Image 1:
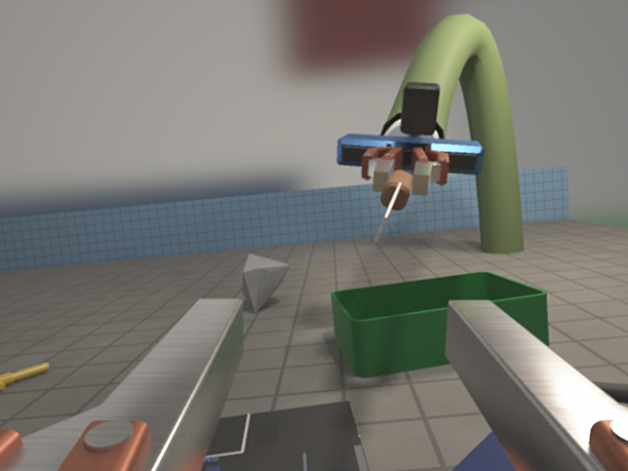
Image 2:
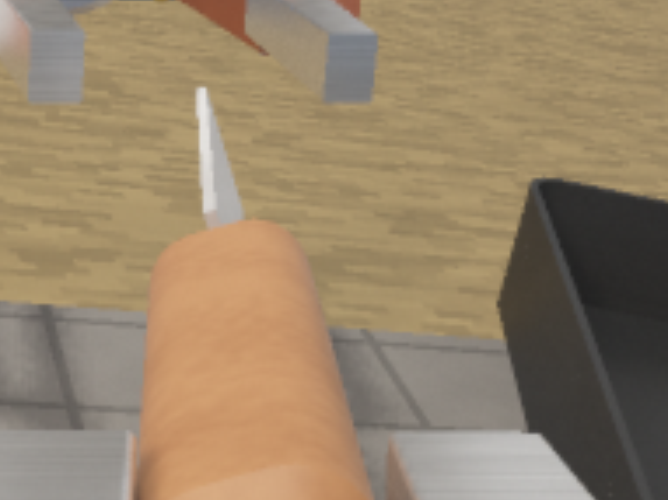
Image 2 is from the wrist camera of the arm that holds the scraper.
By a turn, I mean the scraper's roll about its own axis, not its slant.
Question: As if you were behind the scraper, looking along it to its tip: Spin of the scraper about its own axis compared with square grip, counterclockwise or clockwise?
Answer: Counterclockwise
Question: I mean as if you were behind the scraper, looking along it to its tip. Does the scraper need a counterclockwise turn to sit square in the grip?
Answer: No
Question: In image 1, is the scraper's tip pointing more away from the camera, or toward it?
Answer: Toward
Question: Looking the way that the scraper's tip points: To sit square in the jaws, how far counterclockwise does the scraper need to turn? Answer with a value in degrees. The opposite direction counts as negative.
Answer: -17
